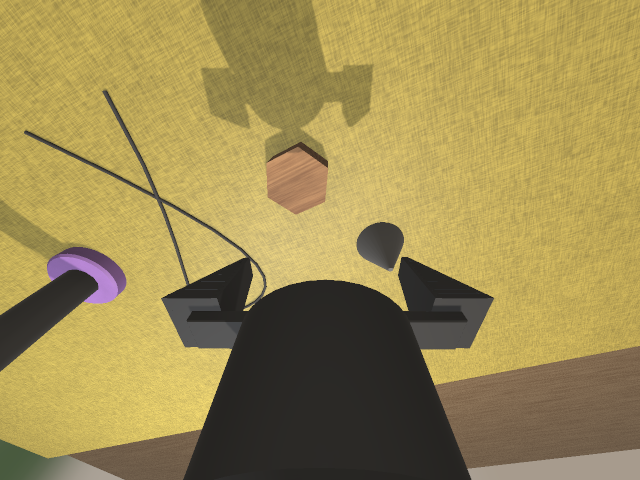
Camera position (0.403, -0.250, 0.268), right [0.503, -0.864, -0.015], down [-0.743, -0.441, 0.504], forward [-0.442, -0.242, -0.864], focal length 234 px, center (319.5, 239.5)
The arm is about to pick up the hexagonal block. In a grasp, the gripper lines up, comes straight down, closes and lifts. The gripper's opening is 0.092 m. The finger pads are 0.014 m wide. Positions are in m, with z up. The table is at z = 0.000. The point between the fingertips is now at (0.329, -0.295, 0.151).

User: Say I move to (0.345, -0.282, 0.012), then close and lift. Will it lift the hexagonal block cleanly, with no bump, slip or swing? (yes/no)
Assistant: no

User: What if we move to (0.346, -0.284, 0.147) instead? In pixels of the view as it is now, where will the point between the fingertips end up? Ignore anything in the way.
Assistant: (324, 233)

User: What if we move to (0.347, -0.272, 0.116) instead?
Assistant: (310, 203)

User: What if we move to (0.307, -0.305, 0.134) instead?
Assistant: (321, 278)

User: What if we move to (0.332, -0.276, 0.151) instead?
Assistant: (299, 249)

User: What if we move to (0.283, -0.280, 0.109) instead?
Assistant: (281, 266)

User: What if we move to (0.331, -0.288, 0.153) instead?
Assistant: (316, 260)

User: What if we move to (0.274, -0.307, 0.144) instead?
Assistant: (301, 317)

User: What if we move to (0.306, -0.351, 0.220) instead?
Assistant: (404, 439)
